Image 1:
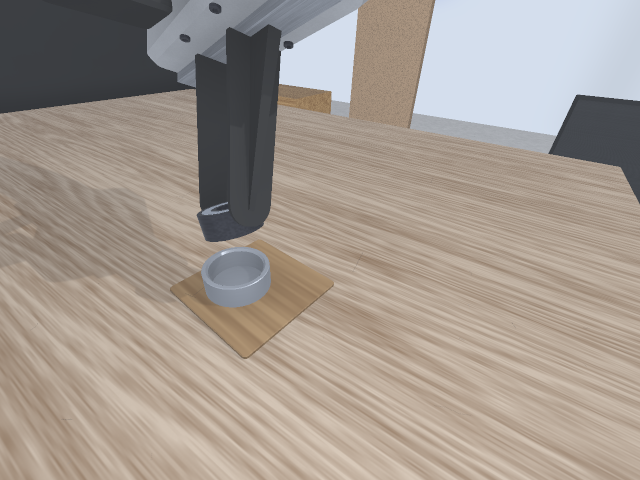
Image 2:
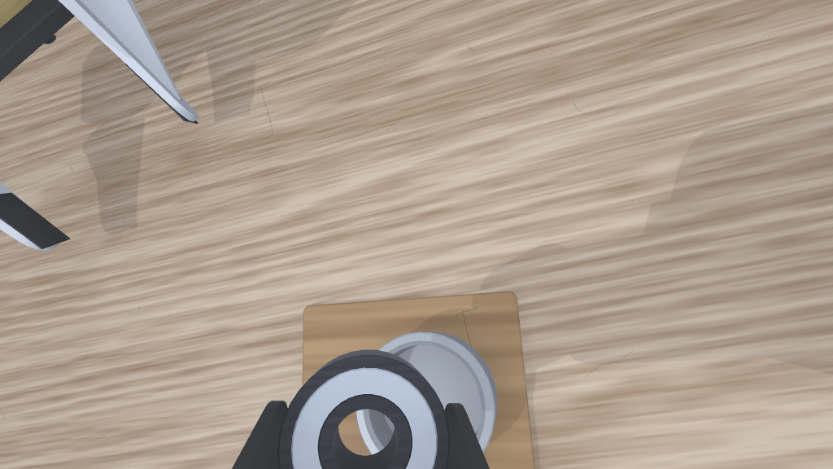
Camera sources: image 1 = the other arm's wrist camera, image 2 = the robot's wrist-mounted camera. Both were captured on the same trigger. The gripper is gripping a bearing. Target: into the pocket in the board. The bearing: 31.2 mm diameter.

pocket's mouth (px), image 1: (236,265)
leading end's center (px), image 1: (235,230)
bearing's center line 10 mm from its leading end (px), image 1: (229,212)
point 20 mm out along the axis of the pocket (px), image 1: (231,238)
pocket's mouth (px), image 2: (422,405)
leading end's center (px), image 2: (366,425)
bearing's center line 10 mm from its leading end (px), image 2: (366,438)
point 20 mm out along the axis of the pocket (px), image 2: (402,421)
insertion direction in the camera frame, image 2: [0.23, 0.21, 0.95]
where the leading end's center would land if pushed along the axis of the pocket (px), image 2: (401,402)
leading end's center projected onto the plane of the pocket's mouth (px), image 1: (241,270)
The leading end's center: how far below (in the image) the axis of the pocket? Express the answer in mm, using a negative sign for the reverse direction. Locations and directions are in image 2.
-0.5
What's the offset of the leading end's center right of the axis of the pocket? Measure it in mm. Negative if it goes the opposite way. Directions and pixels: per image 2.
-5.8
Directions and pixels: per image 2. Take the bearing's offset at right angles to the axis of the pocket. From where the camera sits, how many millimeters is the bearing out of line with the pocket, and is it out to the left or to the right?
5.8 mm, to the left
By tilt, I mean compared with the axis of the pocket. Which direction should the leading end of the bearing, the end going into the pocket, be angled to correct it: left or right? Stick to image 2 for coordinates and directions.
right
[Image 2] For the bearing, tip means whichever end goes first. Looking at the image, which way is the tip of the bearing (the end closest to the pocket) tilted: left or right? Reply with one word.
left
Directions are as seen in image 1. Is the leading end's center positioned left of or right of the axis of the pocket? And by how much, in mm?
2.4 mm right
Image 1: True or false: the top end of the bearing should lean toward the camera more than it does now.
True
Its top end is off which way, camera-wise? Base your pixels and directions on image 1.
Away from the camera.
